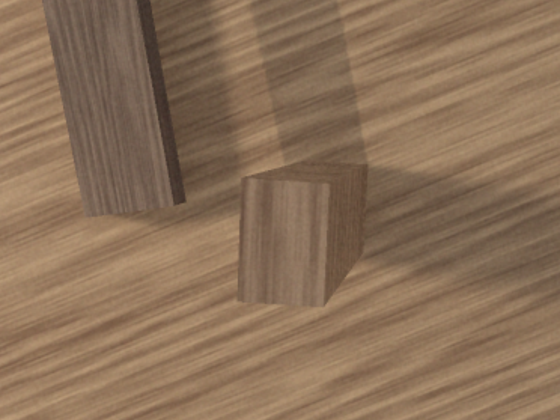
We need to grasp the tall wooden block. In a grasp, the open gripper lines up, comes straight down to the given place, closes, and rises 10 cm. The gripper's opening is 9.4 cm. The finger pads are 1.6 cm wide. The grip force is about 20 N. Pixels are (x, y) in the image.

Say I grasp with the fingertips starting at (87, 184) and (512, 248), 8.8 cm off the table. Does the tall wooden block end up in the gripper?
Yes
